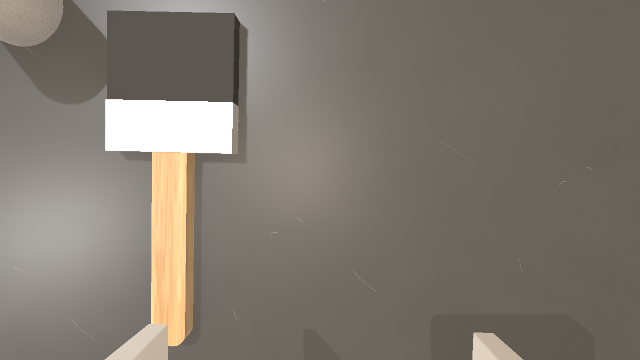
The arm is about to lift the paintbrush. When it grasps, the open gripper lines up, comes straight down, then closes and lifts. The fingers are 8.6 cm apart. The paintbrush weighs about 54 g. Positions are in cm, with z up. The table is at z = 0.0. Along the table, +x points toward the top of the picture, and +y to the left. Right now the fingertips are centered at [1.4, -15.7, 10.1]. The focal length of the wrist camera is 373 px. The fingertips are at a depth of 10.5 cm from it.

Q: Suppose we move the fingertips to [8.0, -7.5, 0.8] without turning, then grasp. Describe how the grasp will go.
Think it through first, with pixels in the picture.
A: Open fingertips: [82, 138] and [245, 142]
Their height above the table: 0.8 cm
Way in: clear.
The fingers overlap it by 0.5 cm from their tips.
Width at the pads: 6.4 cm
Once gripped, the pads press on it head-on.
Weight: about 54 g
Center of mass: [174, 139], 0.2 cm horizontally from the middle of where it's gripped
The pads can hold that.
Answer: It's held firmly, and lifts cleanly.
